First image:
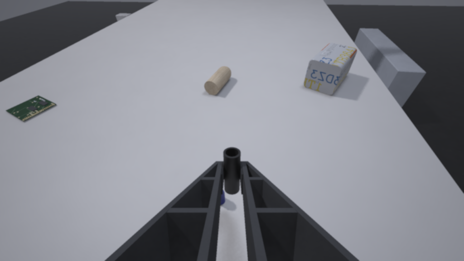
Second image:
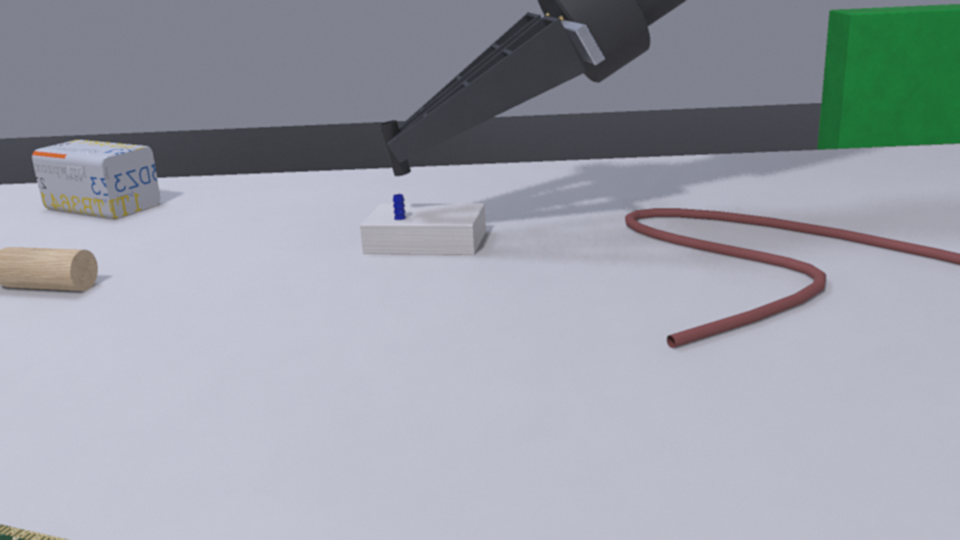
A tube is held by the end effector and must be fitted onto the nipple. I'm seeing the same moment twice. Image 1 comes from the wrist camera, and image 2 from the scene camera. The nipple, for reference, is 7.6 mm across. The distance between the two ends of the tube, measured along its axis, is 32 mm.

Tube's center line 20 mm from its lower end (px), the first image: x=231, y=166
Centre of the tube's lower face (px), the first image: x=231, y=188
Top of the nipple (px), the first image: x=219, y=190
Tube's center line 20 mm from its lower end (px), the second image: x=393, y=141
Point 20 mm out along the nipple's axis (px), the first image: x=217, y=175
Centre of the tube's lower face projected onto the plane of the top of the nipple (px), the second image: x=404, y=190
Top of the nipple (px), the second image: x=398, y=195
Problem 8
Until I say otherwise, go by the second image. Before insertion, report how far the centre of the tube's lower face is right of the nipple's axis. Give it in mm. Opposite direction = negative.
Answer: 3.8
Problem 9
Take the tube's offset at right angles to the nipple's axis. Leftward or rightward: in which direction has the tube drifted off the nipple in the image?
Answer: Rightward
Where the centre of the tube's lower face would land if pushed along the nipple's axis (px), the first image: x=232, y=196
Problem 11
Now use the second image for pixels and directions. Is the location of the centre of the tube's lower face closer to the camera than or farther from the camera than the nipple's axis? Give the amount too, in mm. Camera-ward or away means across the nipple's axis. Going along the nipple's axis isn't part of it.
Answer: 9.7 mm farther
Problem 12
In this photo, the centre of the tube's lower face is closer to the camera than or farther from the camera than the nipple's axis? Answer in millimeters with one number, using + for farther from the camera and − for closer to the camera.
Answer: 9.7
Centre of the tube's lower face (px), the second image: x=402, y=173
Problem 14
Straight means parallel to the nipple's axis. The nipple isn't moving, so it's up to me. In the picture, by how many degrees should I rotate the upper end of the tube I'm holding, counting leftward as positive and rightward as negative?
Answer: -11°
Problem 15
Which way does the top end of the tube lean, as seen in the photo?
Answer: Left
